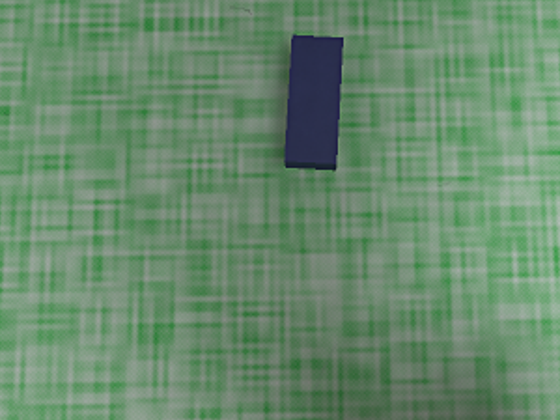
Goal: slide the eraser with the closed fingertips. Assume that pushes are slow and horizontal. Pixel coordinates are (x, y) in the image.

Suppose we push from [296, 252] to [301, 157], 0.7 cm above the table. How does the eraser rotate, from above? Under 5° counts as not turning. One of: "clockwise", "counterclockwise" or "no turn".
no turn
